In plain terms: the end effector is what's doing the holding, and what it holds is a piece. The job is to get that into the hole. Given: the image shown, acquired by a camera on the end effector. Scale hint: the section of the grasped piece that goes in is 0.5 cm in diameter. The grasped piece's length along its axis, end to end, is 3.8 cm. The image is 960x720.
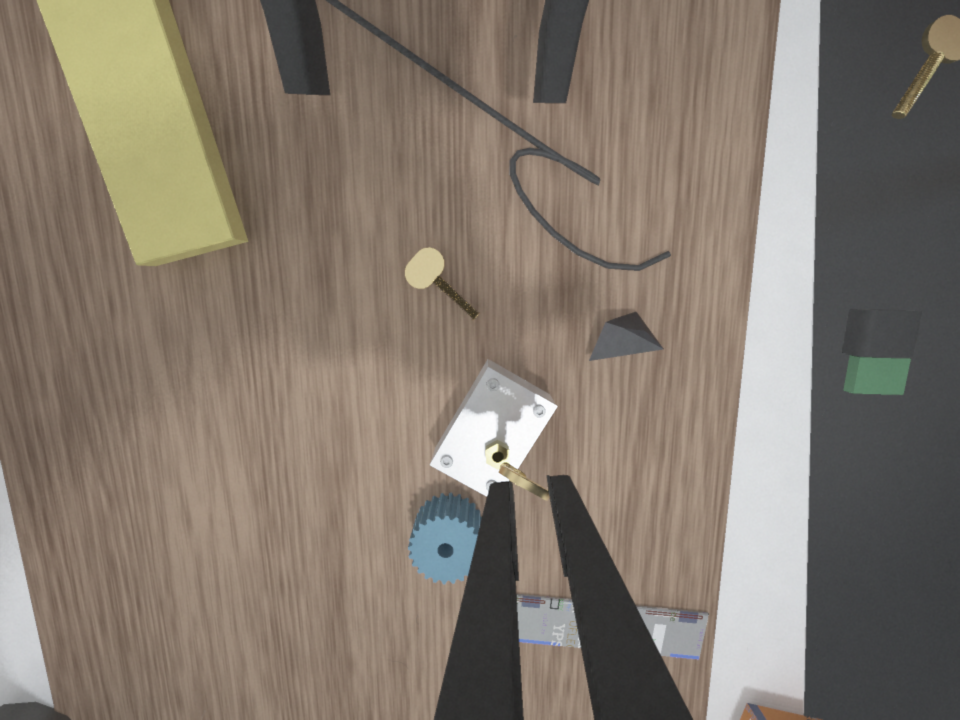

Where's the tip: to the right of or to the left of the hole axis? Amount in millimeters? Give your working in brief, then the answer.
Tip at (505, 467), hole at (497, 457)
Gap along the axis ≈ 6.7 mm
Pushed straight in, it lands at (504, 461)
Its miss has a component of 6.4 px right
Scale that way ≈ 2.36 px/mm
Offset = 6.4 / 2.36 = 2.7 mm
Final answer: Right, 2.7 mm
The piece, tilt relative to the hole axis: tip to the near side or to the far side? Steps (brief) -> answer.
Tip at (505, 467)
30 mm back along its center line: (523, 481)
If it were straight, that would be at (509, 504)
The difference has a component of 20.0 px to the near side
At about 2.74 px/mm, that's 20.0 / 2.74 = 7.3 mm
Its rear end leans asin(7.3 / 30) = 14° that way, so its tip points to the far side
Final answer: Far side
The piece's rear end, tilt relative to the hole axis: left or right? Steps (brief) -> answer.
Tip at (505, 467)
30 mm back along its center line: (523, 481)
If it were straight, that would be at (509, 504)
The difference has a component of 16.4 px right
At about 2.95 px/mm, that's 16.4 / 2.95 = 5.6 mm
Its rear end leans asin(5.6 / 30) = 11° that way, so its tip points left
Final answer: Right
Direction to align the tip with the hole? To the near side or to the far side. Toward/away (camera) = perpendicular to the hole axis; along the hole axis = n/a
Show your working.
Tip at (505, 467), hole at (497, 457)
Gap along the axis ≈ 6.7 mm
Pushed straight in, it lands at (504, 461)
Its miss has a component of 4.6 px to the far side
Scale that way ≈ 2.23 px/mm
Offset = 4.6 / 2.23 = 2.1 mm
Final answer: Near side
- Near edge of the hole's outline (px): (497, 451)
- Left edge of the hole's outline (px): (491, 457)
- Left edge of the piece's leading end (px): (499, 468)
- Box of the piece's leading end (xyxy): [499, 461, 510, 473]
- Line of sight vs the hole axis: 23 deg
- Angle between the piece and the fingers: 26 deg
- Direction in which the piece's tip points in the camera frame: [-0.15, 0.09, 0.99]
